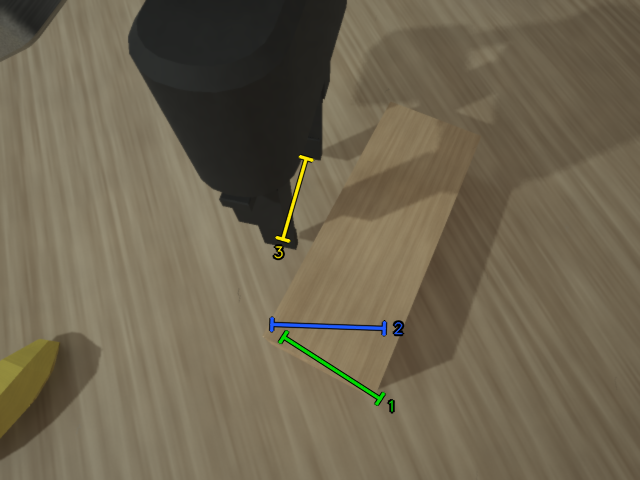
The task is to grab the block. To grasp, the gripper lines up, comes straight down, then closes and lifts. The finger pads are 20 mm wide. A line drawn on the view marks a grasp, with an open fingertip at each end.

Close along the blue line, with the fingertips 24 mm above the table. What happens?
A finger hits the block on the way in.

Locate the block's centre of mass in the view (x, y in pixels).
[379, 237]
